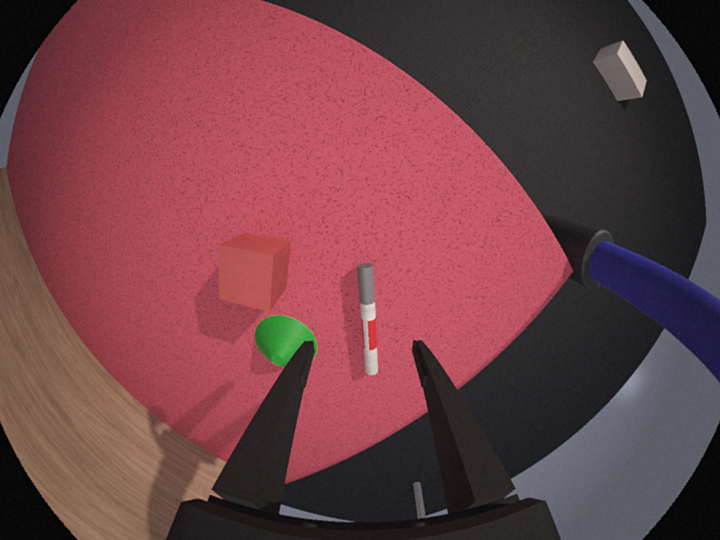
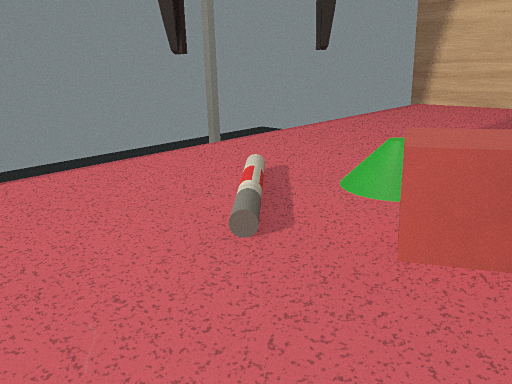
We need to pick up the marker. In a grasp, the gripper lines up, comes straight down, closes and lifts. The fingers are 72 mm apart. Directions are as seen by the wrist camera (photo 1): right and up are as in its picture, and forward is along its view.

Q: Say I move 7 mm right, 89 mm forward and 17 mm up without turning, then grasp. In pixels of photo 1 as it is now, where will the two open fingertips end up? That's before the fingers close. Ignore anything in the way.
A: [335, 306] and [401, 305]

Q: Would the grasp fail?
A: No

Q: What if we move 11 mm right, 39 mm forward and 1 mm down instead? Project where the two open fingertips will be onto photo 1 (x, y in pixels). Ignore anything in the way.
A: [334, 334] and [415, 333]

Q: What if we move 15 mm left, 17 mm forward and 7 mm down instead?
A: [300, 346] and [389, 347]

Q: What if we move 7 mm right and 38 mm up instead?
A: [323, 295] and [423, 294]

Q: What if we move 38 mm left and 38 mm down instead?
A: [270, 386] and [360, 391]
